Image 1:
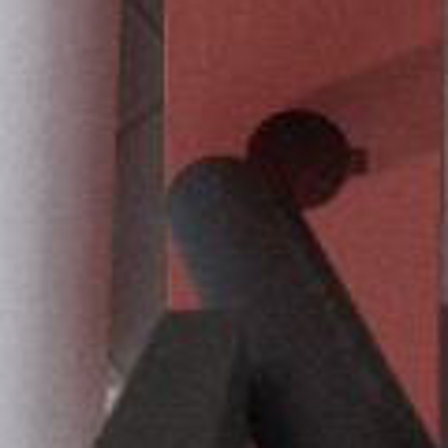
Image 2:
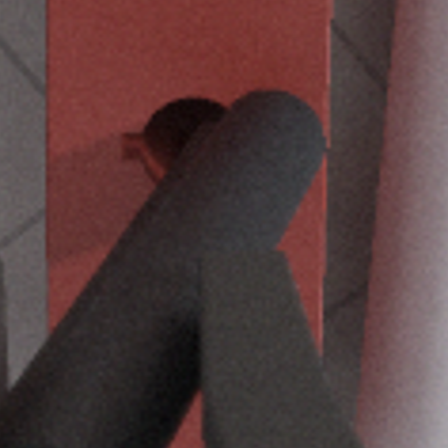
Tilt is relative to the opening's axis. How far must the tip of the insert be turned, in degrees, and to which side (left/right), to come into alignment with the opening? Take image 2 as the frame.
15 degrees, left
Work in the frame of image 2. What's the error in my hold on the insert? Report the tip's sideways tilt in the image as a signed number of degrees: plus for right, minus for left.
15°
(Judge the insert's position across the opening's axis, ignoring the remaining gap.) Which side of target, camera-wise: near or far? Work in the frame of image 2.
Near.
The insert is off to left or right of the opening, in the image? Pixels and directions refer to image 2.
Right
